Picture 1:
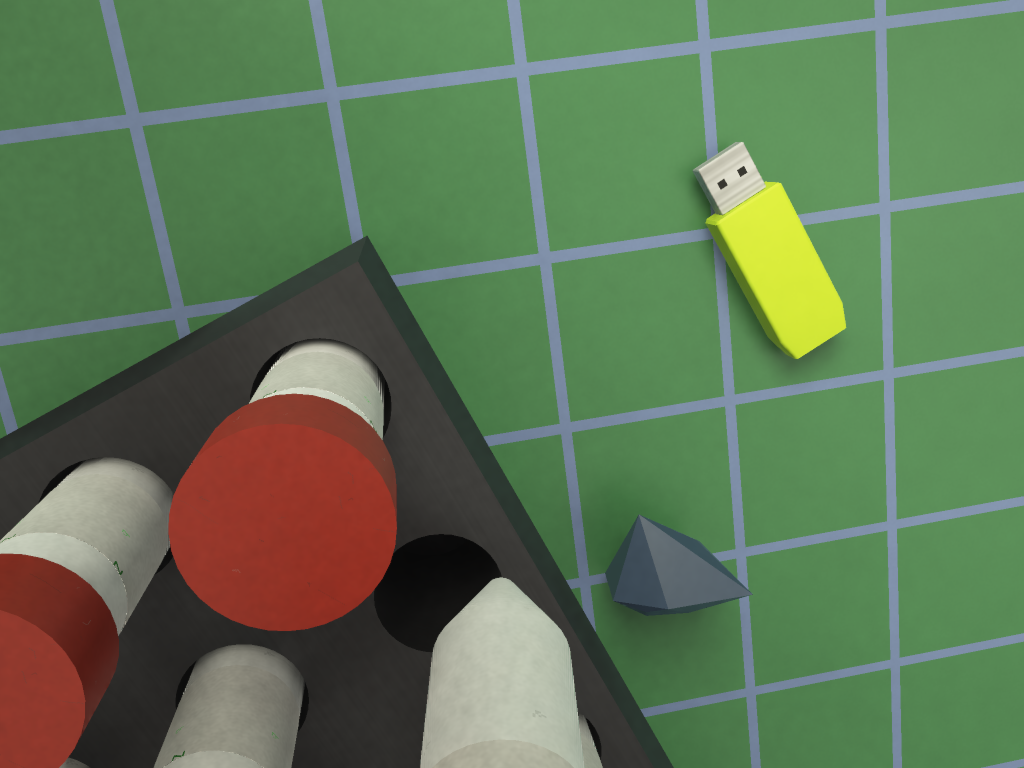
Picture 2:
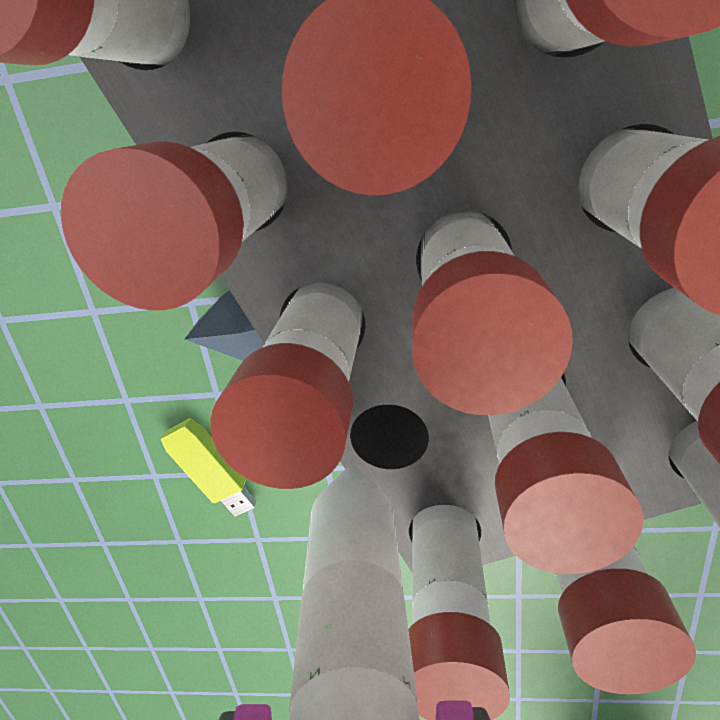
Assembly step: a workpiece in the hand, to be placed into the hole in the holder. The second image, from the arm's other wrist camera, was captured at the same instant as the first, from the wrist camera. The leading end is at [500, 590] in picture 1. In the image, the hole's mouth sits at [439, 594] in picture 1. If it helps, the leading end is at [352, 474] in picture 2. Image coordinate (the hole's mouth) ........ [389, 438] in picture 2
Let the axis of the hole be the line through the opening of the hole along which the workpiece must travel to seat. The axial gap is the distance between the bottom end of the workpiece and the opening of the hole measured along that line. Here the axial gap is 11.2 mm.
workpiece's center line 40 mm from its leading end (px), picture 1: [502, 762]
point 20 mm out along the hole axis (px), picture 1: [445, 651]
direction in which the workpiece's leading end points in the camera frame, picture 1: [-0.02, -0.35, 0.94]
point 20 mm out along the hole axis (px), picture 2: [386, 480]
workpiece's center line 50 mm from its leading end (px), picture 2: [353, 610]
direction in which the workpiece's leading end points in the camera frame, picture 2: [-0.02, -0.35, 0.94]
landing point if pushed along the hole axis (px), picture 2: [355, 451]
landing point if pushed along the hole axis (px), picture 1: [494, 562]

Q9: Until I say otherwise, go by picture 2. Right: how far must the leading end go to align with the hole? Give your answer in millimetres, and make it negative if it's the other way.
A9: 10

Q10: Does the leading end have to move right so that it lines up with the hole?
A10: yes

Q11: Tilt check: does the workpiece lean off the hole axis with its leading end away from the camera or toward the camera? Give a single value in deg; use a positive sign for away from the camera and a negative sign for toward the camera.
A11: 7

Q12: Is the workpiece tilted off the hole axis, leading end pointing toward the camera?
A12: no

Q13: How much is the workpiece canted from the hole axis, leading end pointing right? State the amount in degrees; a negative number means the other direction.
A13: -6

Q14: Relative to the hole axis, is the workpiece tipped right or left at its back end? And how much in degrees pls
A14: right, 6°

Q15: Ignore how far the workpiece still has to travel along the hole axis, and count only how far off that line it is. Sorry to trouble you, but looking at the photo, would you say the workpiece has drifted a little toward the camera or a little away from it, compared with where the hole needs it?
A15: away
